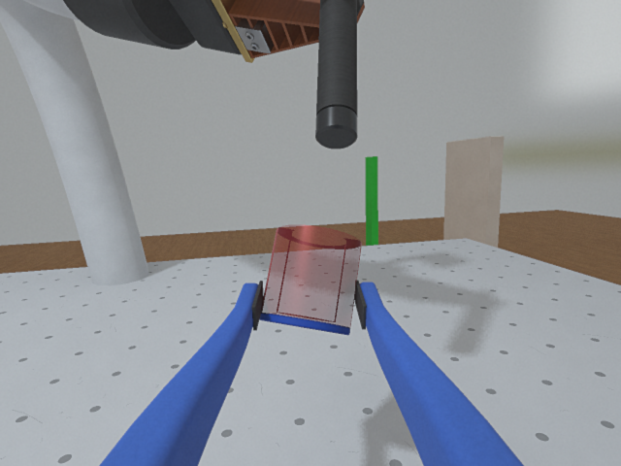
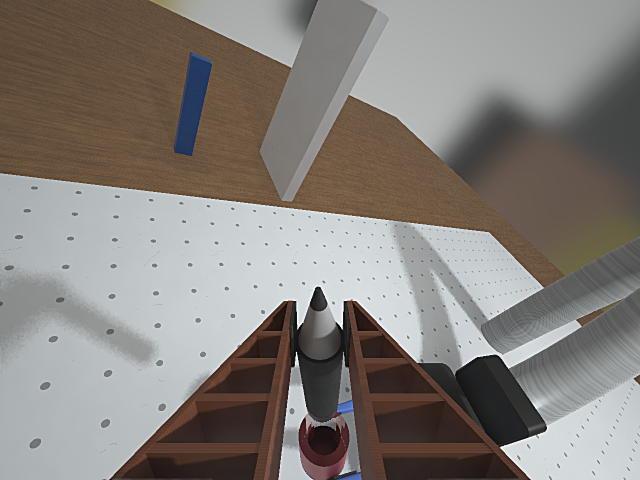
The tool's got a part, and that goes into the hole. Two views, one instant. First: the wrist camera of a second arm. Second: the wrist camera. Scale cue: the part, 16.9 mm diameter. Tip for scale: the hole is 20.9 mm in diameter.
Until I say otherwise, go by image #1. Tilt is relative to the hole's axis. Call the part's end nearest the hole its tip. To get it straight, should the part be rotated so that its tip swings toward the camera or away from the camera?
Away from the camera
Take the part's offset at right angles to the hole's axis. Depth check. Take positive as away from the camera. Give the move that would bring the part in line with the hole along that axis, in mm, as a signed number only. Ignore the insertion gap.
-1.8
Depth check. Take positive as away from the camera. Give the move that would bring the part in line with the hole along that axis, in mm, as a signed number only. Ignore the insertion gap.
-1.8
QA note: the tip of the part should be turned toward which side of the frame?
Left
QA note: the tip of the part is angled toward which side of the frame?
Right
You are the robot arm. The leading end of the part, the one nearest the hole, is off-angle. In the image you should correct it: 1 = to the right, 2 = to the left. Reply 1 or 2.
2
